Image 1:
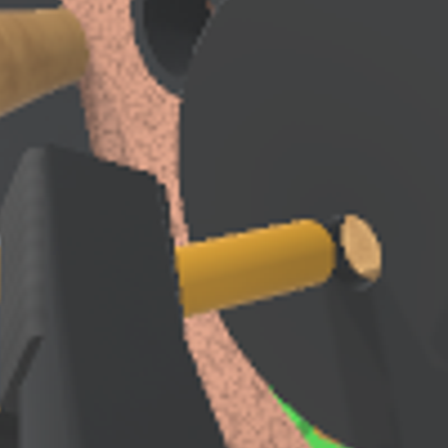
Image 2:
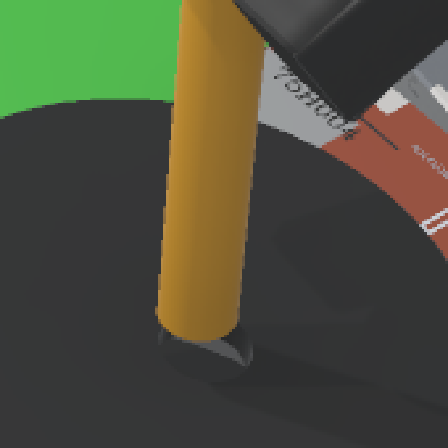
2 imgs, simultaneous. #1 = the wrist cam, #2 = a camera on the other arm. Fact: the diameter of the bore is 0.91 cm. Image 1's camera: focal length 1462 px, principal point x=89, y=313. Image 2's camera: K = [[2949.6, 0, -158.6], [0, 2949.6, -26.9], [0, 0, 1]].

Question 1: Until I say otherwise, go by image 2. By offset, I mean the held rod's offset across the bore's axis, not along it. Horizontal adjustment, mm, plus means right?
1.4 mm
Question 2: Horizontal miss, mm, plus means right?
-1.4 mm
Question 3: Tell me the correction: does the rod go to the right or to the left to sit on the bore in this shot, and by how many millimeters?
To the right, 1.4 millimeters
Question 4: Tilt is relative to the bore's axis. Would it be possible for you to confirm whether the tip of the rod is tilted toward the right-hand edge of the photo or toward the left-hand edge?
It is tilted toward the right-hand edge.
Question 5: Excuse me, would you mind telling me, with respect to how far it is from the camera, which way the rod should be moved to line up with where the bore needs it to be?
Farther from the camera
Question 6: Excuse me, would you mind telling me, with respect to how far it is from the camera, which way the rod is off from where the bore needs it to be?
Too near the camera
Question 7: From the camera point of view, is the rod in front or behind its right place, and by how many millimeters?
In front, 1.3 mm
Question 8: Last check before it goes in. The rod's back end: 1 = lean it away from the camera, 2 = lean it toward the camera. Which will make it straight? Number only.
2
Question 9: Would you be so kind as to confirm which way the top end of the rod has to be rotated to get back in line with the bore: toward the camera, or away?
Toward
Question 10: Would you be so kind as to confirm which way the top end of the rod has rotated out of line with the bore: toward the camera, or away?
Away
